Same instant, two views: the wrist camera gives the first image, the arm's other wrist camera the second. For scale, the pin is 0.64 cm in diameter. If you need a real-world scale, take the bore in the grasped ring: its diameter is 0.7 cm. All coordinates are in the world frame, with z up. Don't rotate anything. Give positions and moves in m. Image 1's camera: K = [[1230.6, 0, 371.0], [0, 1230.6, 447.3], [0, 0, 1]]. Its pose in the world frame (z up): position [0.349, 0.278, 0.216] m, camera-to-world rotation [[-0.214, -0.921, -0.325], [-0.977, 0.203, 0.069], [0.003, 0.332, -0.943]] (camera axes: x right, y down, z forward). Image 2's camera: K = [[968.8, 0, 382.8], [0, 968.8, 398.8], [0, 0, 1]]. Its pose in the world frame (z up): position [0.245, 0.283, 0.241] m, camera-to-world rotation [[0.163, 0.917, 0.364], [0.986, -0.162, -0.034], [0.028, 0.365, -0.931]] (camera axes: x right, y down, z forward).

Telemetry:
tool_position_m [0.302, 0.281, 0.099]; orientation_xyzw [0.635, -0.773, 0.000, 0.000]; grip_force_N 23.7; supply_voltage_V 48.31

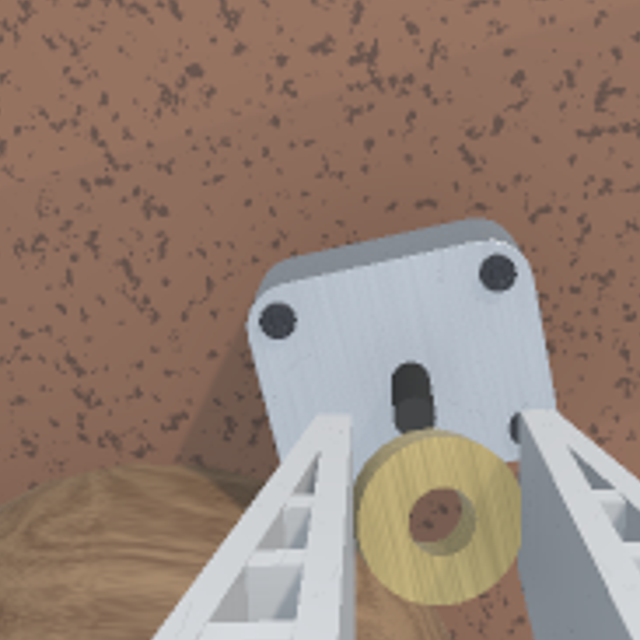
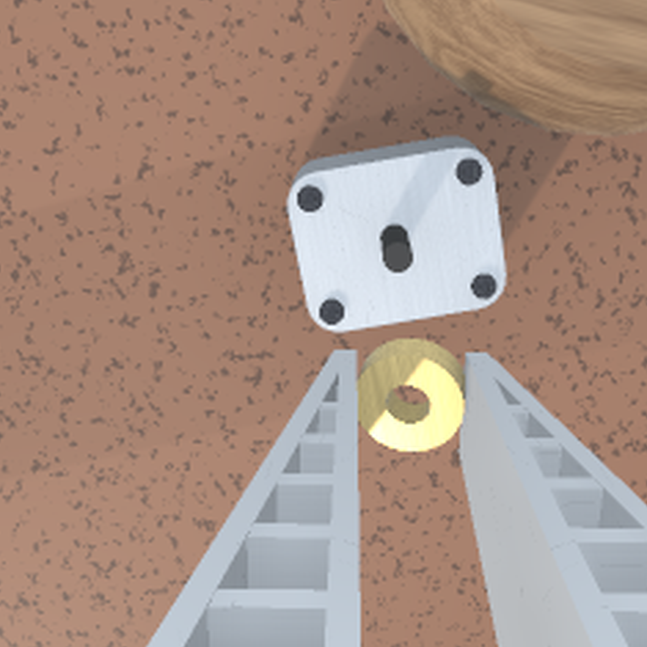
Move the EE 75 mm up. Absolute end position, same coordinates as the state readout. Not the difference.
[0.302, 0.281, 0.174]
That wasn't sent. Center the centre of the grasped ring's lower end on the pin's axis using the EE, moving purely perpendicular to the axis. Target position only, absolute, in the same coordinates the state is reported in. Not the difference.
[0.294, 0.282, 0.099]
